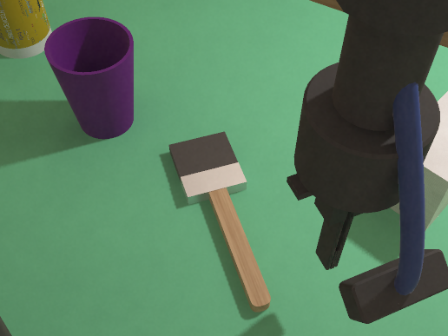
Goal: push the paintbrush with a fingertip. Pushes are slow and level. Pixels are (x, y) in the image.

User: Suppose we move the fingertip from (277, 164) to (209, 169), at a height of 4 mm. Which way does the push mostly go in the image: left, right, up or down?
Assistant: left

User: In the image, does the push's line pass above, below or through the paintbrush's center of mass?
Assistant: Above it

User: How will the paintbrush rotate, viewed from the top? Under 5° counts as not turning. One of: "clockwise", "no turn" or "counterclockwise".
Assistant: counterclockwise
